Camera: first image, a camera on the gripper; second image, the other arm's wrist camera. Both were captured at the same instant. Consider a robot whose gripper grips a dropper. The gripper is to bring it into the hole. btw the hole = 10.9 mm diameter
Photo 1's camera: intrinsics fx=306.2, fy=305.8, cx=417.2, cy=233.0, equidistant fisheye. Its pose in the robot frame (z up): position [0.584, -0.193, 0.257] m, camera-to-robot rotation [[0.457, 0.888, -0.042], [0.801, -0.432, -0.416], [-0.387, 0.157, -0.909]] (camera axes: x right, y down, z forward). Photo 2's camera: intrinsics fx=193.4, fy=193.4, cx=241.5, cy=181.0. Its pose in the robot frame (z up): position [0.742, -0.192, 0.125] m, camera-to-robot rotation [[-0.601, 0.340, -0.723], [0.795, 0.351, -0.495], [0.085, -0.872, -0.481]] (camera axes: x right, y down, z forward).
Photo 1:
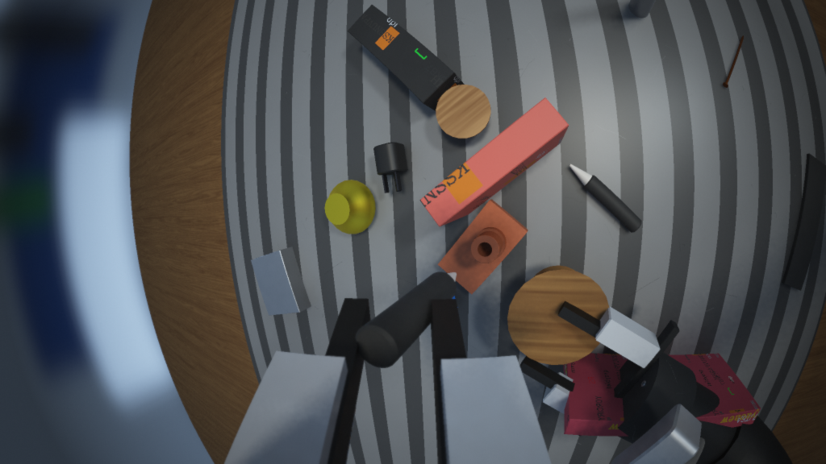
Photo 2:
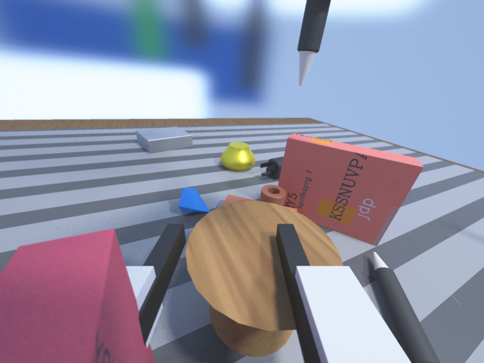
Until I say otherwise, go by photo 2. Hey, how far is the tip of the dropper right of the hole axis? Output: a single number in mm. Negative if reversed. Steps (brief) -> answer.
Tip at (300, 86), hole at (273, 190)
Gap along the axis ≈ 81.7 mm
Pushed straight in, it lands at (278, 189)
Its miss has a component of 4.9 px right
Scale that way ≈ 1.17 px/mm
Offset = 4.9 / 1.17 = 4.2 mm
So: 4.2
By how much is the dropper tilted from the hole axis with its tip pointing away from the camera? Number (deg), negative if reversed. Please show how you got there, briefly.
If it were straight, the dropper would be seen about 89° from end-on
It's seen about 89° from end-on
Its back end leans 89 - 89 = 0°
So: 0
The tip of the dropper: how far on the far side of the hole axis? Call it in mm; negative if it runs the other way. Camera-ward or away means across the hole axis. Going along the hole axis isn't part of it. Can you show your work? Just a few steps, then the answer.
Photo 2: tip at (300, 86), hole at (273, 190)
Photo 1: tip at (454, 274), hole at (484, 249)
Let g be the gap along the axis, d the offset away from photo 2's camera, and s the offset to the right in photo 2
s ≈ 4.2 mm
In photo 2 it looks 72.1 mm out along the axis: 0.87 g + 0.5 d - 0.01 s = 72.1
In photo 1 it looks -3.0 mm across the axis (right is positive): -1.0 d = -3.0
Solving: g = 81.2 mm, d = 3.0 mm
So: 3.0
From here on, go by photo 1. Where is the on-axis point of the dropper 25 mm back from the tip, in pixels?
(437, 290)
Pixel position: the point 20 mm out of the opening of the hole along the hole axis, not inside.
(479, 255)
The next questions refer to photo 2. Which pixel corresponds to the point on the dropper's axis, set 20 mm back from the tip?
(308, 50)
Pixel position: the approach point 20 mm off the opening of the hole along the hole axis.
(277, 169)
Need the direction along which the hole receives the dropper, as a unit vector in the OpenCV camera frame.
[-0.09, 0.87, 0.48]
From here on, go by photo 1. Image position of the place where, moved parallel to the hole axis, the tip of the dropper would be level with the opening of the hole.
(485, 242)
